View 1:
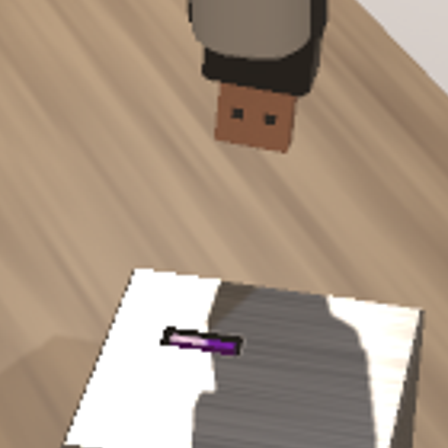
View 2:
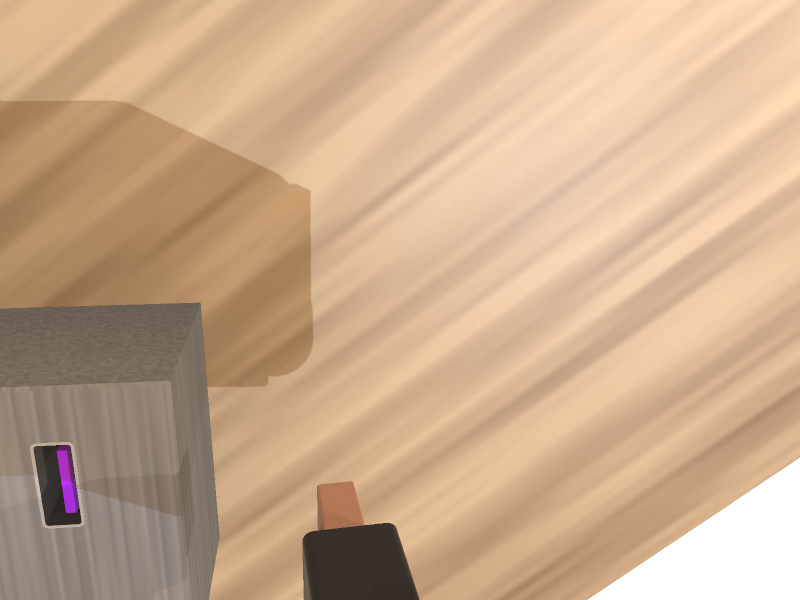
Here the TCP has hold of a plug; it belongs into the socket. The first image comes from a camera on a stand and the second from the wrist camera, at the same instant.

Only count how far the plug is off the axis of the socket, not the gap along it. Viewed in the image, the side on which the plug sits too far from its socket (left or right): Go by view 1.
Right
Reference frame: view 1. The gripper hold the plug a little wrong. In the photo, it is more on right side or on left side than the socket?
Right side
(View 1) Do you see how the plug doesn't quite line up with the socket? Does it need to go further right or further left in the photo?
It needs to go further left.
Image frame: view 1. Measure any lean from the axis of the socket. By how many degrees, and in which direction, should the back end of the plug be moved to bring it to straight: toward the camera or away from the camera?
5.0°, toward the camera
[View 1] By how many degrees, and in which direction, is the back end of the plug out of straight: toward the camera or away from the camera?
5.0°, away from the camera
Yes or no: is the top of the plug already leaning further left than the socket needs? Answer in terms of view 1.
no
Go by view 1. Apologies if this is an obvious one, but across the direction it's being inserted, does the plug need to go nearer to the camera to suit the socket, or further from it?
nearer
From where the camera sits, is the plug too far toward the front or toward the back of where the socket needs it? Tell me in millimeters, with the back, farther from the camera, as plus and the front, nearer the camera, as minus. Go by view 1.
+36 mm
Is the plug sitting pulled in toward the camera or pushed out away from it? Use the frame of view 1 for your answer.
Pushed out away from the camera, 36 mm.
